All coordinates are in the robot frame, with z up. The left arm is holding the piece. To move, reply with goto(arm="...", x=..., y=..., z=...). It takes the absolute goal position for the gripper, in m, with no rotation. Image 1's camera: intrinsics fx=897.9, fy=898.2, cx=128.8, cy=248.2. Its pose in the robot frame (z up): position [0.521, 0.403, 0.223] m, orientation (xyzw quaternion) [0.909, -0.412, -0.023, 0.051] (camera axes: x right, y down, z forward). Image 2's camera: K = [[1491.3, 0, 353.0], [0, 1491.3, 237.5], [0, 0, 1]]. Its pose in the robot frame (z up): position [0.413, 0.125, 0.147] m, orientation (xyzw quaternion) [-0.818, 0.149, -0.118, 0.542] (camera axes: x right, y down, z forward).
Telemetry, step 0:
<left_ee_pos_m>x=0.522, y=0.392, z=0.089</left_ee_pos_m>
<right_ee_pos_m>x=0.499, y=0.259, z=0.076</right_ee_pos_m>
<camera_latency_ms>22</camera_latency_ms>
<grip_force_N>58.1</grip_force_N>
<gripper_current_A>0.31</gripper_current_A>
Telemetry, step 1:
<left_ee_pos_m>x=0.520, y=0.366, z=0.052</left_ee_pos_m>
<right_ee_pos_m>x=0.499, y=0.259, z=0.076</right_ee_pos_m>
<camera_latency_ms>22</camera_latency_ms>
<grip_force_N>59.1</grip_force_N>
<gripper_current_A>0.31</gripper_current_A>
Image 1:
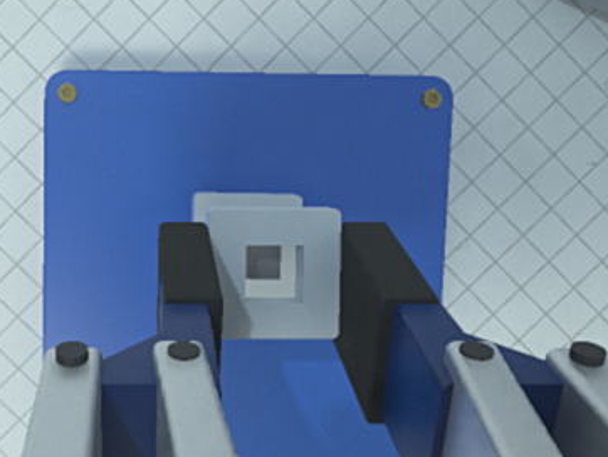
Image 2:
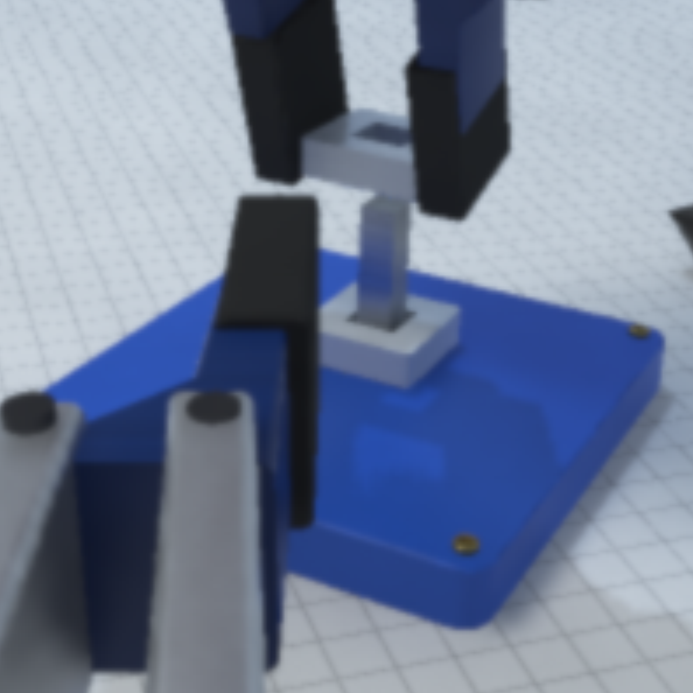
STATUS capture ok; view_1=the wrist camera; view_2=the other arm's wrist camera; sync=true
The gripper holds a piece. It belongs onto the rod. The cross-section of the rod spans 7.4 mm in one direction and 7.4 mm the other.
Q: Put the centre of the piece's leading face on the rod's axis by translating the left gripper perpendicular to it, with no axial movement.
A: goto(arm="left", x=0.521, y=0.367, z=0.052)

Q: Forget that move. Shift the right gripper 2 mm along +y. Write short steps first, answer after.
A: Now at x=0.499, y=0.259, z=0.076
Move by x=0.000, y=0.002, z=0.000
x: 0.499 + 0.000 = 0.499
y: 0.259 + 0.002 = 0.261
z: 0.076 + 0.000 = 0.076
Answer: goto(arm="right", x=0.499, y=0.261, z=0.076)
